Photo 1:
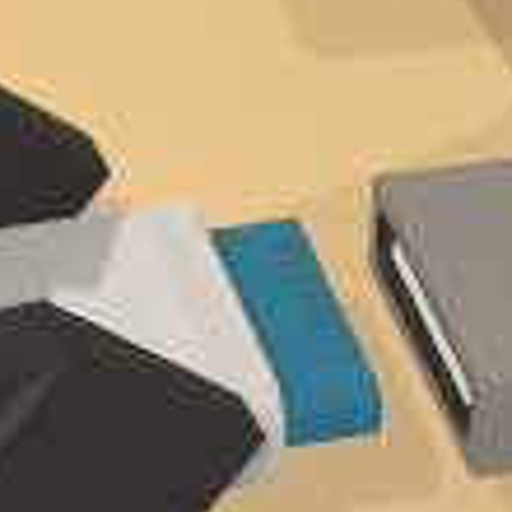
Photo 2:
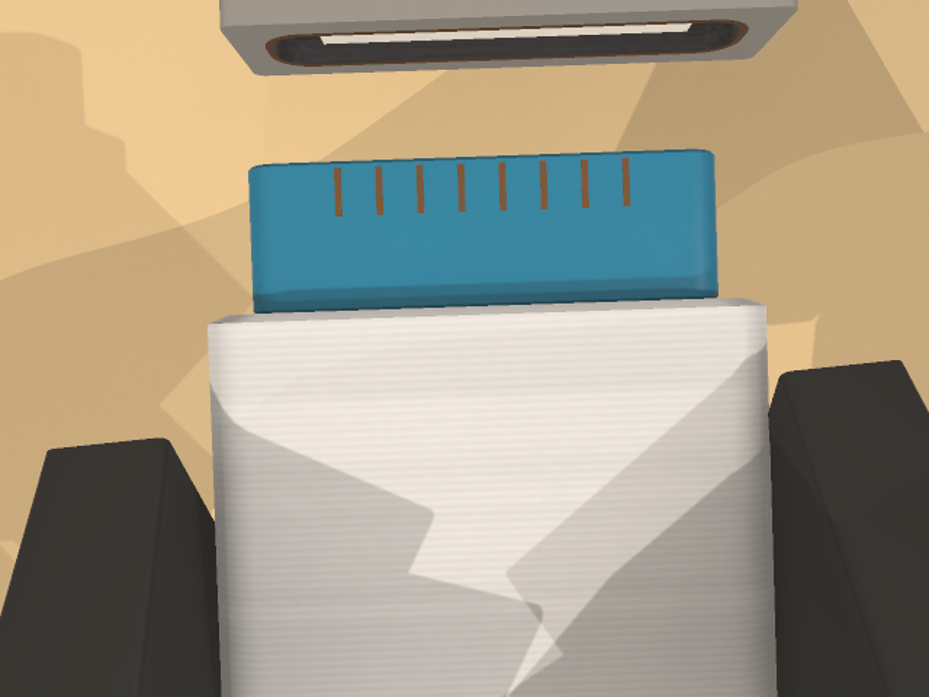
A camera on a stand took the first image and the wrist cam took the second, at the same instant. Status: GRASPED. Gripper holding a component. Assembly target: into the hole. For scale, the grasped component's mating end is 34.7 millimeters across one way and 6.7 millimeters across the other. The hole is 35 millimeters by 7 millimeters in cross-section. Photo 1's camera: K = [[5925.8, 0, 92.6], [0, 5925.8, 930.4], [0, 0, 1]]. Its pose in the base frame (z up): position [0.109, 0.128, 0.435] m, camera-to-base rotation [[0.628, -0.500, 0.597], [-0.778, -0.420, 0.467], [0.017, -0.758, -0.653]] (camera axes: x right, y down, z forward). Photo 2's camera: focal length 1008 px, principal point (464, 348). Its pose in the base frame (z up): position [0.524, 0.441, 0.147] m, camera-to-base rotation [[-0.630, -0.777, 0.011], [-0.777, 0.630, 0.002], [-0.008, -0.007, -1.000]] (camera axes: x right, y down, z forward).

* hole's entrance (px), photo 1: (422, 323)
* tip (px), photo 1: (336, 323)
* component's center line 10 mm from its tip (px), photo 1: (246, 337)
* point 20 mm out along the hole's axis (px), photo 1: (242, 347)
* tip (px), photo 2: (480, 163)
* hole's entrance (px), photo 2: (505, 44)
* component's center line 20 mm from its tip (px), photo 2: (489, 427)
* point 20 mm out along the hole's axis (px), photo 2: (514, 308)
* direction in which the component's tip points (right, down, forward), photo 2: [-0.03, -1.00, -0.02]
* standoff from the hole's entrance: 0.0089 m
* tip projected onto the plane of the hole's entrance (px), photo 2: (476, 45)
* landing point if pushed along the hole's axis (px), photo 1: (416, 312)
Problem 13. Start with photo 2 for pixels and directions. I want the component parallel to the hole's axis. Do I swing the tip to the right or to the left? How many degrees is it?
0 degrees
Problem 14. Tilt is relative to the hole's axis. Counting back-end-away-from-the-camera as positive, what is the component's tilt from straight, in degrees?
2 degrees
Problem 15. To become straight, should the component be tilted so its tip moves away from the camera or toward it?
It should be tilted so its tip moves away from the camera.
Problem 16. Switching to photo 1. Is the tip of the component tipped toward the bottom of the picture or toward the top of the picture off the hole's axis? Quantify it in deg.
1 degree up
